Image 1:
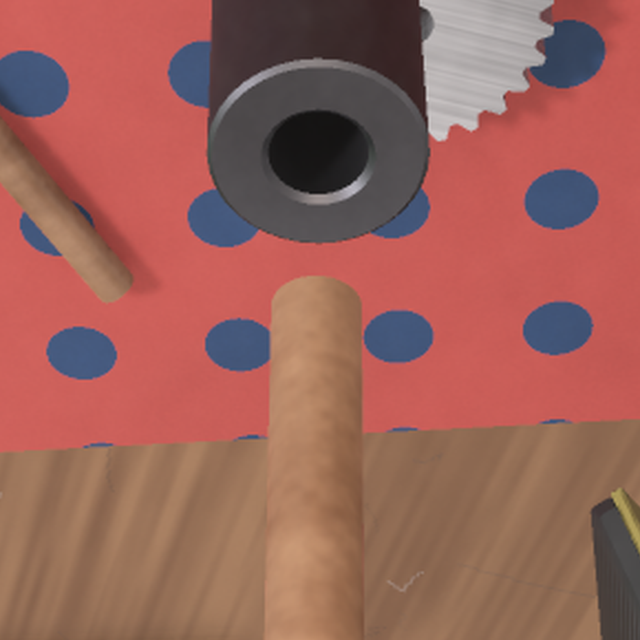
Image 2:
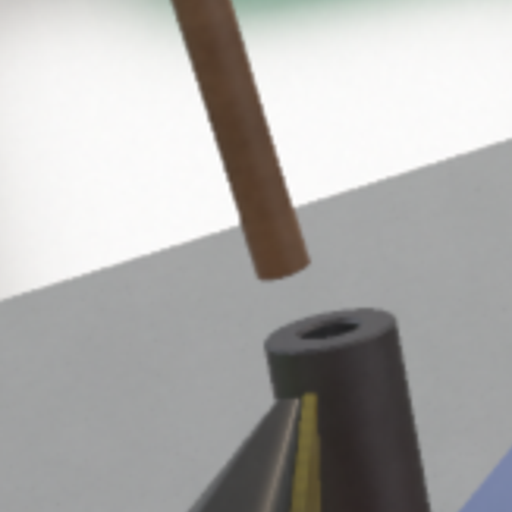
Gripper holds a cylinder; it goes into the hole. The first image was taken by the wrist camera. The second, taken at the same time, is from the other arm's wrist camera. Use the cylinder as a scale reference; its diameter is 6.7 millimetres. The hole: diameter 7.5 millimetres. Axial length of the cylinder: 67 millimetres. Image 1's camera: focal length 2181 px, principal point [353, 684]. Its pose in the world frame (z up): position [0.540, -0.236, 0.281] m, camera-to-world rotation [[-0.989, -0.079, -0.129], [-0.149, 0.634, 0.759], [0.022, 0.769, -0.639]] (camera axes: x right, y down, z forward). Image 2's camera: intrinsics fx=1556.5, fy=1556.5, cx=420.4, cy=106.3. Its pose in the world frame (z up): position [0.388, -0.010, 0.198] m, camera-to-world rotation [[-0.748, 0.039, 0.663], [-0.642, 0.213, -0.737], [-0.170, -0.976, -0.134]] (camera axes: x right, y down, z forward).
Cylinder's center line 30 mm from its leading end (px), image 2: [210, 29]
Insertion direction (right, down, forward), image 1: [-0.02, -0.77, 0.64]
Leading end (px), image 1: [316, 306]
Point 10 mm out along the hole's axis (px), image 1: [320, 244]
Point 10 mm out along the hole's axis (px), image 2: [315, 249]
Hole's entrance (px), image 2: [329, 328]
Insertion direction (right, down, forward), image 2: [0.17, 0.98, 0.13]
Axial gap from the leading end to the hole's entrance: 9.4 mm

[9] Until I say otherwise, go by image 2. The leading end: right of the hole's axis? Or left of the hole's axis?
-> Left

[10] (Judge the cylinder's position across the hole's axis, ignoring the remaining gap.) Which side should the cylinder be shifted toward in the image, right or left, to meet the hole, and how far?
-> Right, 4.1 mm
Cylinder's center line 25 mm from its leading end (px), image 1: [314, 589]
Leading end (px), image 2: [283, 269]

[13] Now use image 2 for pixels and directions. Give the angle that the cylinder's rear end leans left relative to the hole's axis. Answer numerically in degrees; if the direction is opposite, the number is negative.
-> 6

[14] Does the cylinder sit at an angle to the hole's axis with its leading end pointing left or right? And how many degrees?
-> Right, 6 degrees

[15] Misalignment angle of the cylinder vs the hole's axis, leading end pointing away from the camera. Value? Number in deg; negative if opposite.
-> 6

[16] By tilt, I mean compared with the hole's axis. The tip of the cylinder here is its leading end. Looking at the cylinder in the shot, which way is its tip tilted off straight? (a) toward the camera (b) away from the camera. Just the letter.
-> b
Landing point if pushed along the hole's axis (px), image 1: [315, 225]
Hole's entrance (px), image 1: [318, 158]

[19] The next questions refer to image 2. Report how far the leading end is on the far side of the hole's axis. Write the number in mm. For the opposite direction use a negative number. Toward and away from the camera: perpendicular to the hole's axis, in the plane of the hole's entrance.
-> -4.6

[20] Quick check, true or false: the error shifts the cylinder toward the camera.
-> True
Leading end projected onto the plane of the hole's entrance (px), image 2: [297, 345]
